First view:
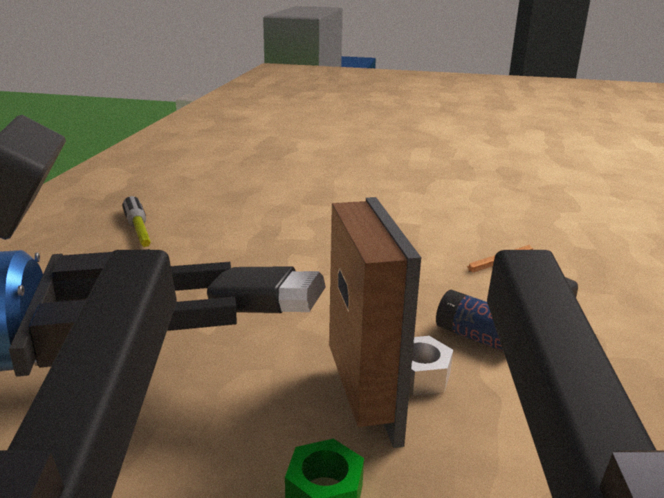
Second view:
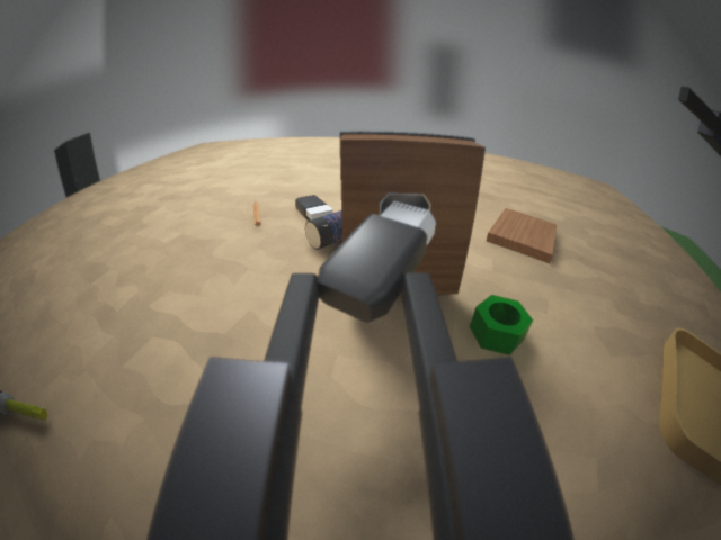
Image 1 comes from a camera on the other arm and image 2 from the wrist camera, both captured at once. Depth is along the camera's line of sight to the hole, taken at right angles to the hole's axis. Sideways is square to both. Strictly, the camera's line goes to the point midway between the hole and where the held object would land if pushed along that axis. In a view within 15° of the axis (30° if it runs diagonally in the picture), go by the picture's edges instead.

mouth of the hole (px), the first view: (343, 287)
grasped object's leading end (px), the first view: (315, 289)
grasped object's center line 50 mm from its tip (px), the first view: (228, 289)
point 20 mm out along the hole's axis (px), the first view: (303, 291)
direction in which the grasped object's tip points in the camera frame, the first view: [0.93, -0.02, -0.37]
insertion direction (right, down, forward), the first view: [0.98, -0.07, 0.19]
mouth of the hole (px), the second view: (405, 206)
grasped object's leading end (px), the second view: (411, 215)
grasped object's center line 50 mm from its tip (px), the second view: (353, 290)
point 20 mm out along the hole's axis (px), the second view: (411, 222)
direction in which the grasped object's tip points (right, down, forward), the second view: [0.51, -0.63, 0.59]
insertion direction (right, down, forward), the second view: [0.00, -0.55, 0.83]
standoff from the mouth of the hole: 14.0 mm
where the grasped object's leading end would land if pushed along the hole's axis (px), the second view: (406, 205)
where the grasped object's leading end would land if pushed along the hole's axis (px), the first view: (343, 287)

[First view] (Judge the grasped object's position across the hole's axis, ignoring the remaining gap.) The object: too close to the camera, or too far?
Too close

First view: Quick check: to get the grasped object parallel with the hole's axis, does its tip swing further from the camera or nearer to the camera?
further

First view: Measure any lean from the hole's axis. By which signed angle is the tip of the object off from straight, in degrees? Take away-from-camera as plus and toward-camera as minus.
-33°

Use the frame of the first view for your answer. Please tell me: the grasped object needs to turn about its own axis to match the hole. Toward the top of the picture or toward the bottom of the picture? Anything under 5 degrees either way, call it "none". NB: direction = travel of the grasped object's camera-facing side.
none

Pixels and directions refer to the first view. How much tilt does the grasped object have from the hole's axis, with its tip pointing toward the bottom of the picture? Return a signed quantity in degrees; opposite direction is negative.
5

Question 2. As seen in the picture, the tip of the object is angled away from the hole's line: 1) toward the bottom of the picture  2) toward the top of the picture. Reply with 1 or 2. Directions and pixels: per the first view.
1
